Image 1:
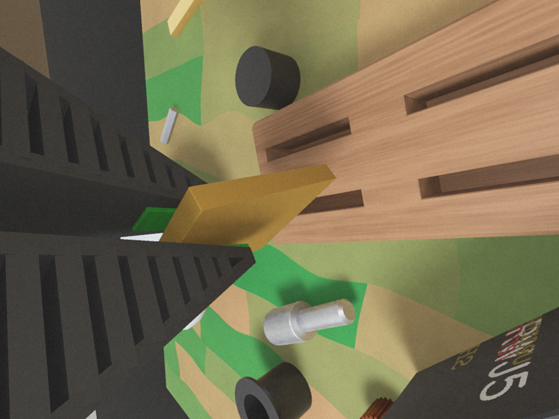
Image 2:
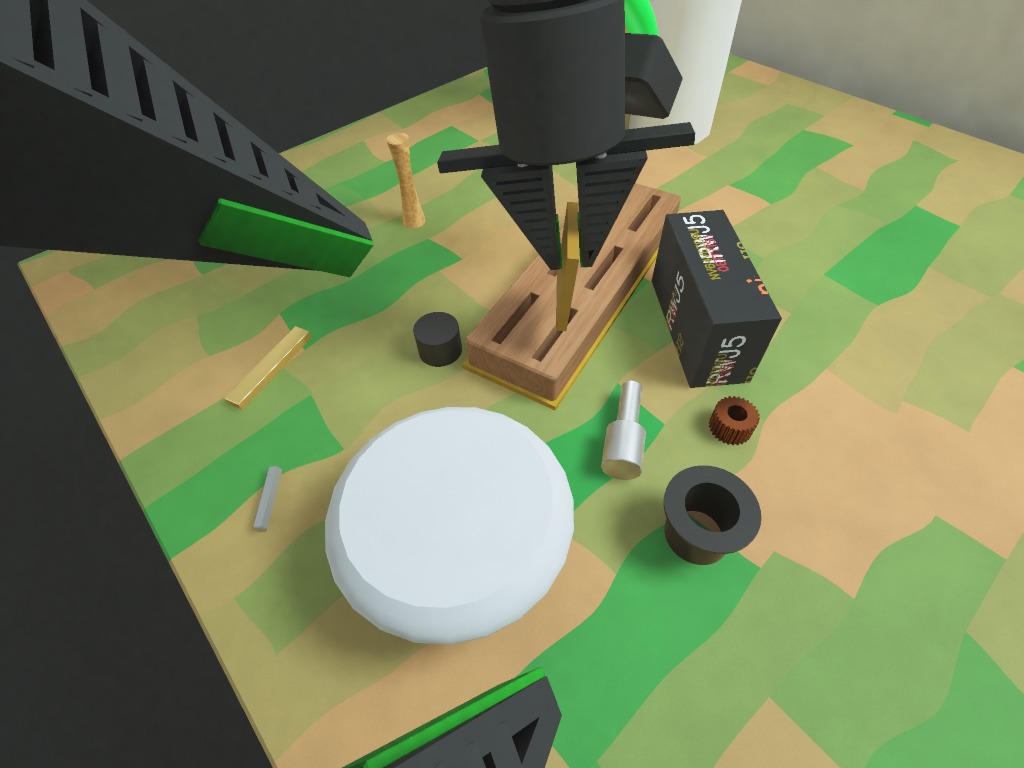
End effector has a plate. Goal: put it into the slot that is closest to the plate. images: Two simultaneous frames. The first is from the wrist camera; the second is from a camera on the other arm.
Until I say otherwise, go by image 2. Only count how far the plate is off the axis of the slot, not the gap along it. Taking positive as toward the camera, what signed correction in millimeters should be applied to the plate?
+5.4 mm
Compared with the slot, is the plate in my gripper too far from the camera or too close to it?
It's too far from the camera.
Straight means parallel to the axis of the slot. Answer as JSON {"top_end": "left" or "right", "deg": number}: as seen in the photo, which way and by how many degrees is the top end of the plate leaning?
{"top_end": "right", "deg": 5}
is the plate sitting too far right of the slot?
yes
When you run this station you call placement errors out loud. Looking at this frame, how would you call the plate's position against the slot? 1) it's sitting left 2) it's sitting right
2
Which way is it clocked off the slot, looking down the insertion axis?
Counterclockwise
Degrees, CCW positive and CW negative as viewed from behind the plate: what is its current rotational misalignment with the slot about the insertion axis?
27°
